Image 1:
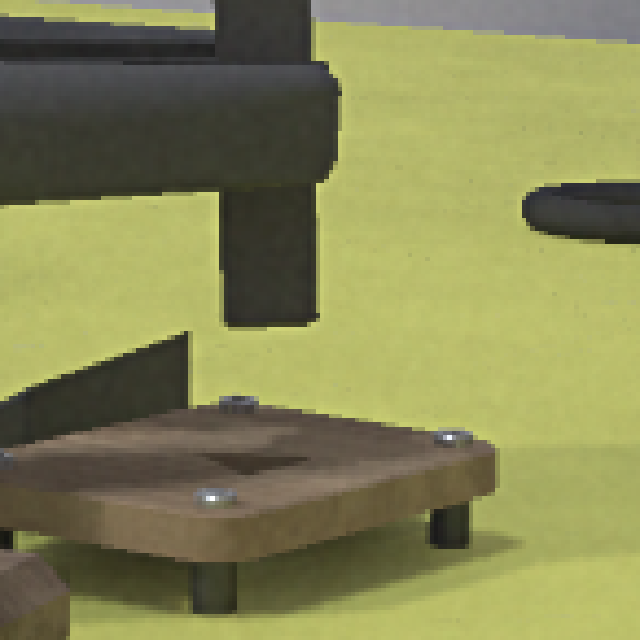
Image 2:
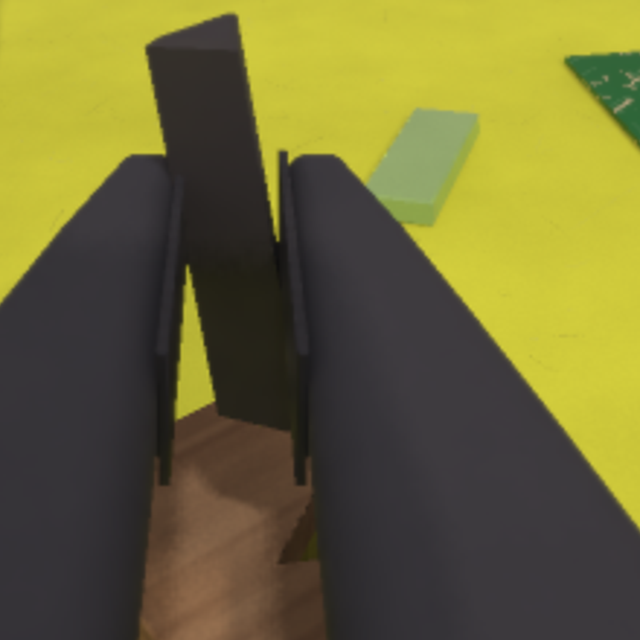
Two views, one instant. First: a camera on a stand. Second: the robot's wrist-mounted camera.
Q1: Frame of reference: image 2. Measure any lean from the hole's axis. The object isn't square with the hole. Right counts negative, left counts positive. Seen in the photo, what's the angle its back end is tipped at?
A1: 6°

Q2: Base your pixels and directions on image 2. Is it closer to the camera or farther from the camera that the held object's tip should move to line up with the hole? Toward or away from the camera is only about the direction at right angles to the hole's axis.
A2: Closer

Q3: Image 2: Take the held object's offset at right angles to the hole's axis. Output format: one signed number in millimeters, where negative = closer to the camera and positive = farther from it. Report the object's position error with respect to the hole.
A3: 2.5

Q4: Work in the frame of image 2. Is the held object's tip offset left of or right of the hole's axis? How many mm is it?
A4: Left, 5.8 mm

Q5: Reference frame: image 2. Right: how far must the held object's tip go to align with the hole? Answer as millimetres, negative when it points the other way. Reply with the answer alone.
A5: +5.8

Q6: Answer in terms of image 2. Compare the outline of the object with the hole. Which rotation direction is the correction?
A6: Counterclockwise

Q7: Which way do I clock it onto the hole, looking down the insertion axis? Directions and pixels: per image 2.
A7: Counterclockwise
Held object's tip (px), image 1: (260, 325)
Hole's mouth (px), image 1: (252, 461)
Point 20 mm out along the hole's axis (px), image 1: (257, 289)
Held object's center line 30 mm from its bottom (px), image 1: (254, 64)
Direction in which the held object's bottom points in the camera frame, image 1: [0.01, 0.99, 0.14]
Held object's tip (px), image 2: (275, 412)
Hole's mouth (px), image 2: (331, 529)
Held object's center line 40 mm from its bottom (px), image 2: (218, 102)
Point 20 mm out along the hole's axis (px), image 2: (323, 384)
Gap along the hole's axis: 14.7 mm
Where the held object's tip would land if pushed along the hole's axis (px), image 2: (282, 517)
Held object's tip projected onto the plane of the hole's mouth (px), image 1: (257, 450)

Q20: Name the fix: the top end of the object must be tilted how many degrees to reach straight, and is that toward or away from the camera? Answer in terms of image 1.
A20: 5 degrees toward the camera
